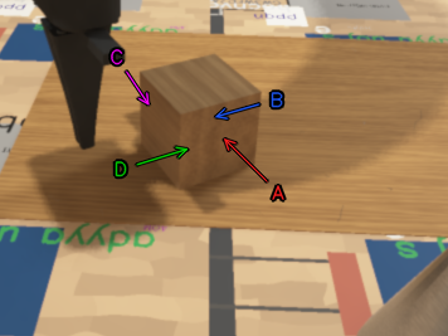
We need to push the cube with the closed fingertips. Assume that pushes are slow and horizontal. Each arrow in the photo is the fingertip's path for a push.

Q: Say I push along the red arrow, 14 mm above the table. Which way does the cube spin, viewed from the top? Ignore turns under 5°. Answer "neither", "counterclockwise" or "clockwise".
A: counterclockwise
